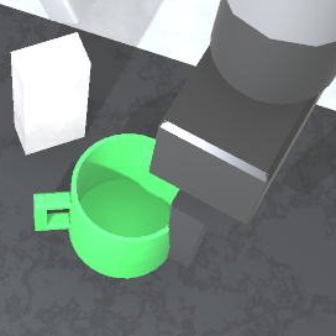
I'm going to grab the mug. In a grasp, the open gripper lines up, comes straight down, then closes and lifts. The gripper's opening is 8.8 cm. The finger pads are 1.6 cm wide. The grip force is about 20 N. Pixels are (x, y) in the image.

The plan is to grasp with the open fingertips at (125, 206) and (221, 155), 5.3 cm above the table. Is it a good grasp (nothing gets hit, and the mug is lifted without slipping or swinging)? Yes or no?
Yes
